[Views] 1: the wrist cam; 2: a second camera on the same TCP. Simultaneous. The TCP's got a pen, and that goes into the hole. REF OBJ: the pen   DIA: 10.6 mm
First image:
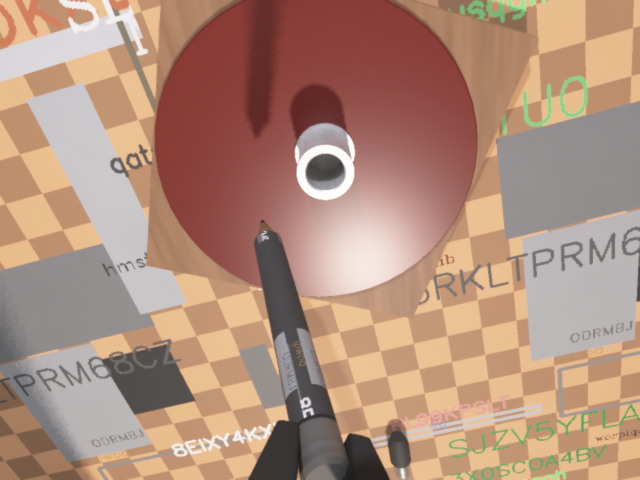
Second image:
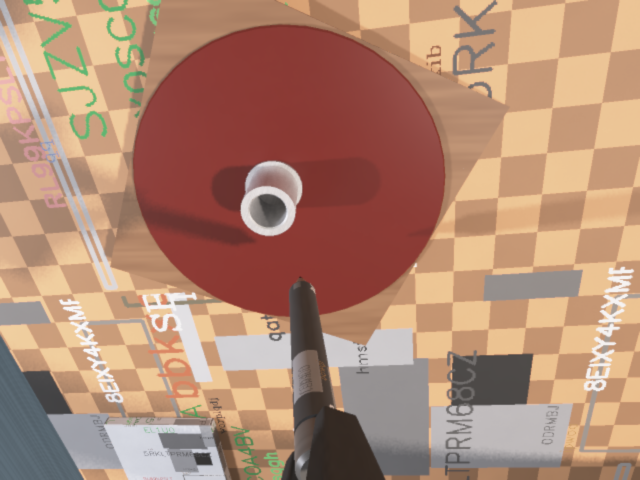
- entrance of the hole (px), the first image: (325, 173)
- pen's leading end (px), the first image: (262, 220)
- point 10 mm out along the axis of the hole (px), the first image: (325, 182)
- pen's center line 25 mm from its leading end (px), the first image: (270, 253)
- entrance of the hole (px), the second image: (268, 211)
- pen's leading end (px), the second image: (300, 277)
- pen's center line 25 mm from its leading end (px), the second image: (302, 300)
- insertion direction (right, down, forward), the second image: [0.00, -0.49, 0.87]
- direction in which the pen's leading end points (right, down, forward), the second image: [-0.08, -0.28, 0.96]
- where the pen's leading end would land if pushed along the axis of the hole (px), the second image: (301, 266)
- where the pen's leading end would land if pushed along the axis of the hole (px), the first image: (264, 211)
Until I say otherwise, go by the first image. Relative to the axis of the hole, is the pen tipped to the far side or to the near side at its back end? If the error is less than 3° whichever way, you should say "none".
none
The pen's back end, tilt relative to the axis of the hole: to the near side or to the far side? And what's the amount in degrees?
0.9° to the far side
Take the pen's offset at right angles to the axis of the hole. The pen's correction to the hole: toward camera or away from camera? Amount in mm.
Toward camera, 21 mm.
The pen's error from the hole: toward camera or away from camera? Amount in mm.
Away from camera, 21 mm.
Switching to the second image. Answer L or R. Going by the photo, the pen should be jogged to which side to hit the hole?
L
